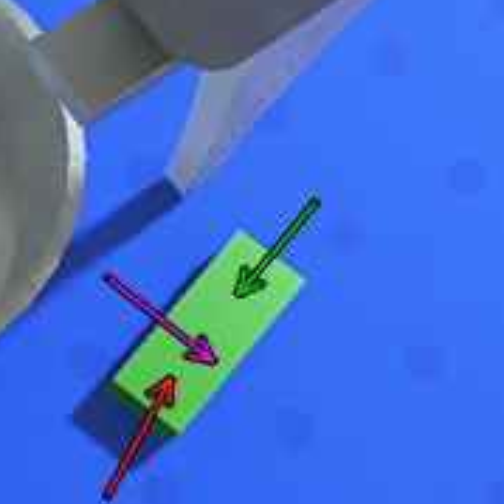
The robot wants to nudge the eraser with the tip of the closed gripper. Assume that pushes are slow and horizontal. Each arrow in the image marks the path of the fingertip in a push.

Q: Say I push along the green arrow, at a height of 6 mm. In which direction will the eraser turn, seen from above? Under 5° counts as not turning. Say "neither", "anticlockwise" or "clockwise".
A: neither
